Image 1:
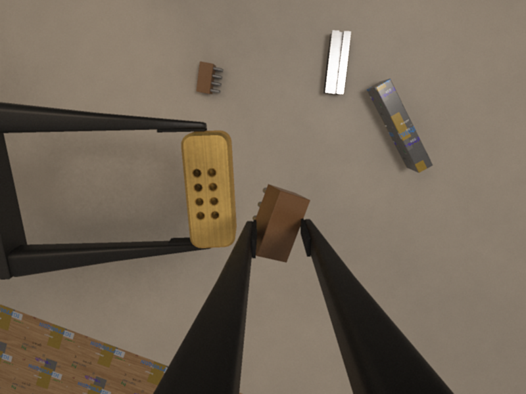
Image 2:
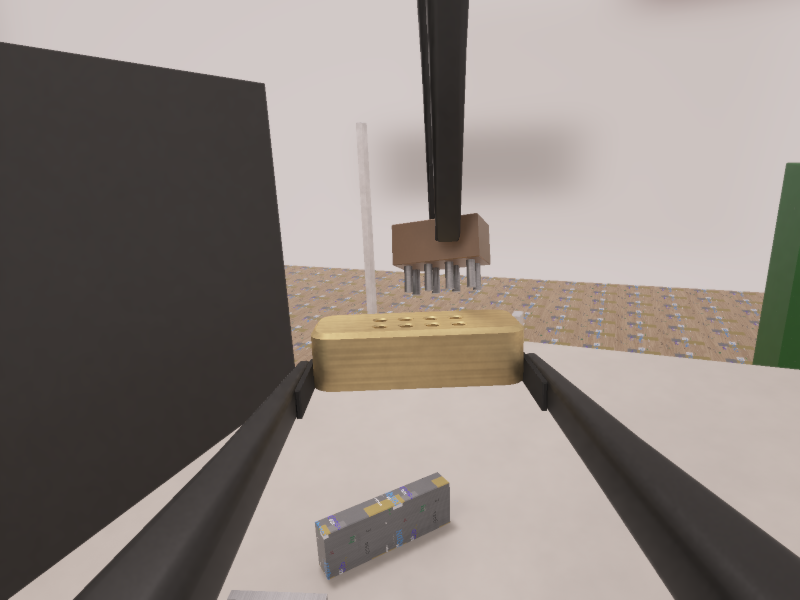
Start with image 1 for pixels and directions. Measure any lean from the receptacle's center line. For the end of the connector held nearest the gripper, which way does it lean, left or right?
right

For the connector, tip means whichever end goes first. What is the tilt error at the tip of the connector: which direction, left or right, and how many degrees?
Left, 19°

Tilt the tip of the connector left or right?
Right

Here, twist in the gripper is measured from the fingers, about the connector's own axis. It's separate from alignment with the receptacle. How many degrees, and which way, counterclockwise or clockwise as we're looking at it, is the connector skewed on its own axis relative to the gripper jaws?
24 degrees clockwise

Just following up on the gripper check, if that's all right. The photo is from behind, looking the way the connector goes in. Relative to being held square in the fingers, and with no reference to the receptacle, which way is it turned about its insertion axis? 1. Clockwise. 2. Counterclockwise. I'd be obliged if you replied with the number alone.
1

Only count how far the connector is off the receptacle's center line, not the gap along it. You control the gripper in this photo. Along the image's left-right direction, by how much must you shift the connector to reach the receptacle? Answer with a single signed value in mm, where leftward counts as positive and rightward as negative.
+32.7 mm

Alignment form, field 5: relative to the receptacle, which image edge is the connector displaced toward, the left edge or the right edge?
Right edge

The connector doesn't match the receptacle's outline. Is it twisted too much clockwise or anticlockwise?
clockwise

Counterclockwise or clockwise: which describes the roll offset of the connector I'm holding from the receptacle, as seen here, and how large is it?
Clockwise, 23°.

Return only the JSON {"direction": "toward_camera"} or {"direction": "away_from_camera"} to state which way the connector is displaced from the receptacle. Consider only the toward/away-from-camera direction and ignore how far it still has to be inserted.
{"direction": "away_from_camera"}

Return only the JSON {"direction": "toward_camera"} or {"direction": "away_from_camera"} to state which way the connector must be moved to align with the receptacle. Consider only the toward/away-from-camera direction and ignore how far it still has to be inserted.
{"direction": "toward_camera"}

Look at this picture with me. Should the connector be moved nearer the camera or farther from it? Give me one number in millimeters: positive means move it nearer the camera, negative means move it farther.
+3.8 mm
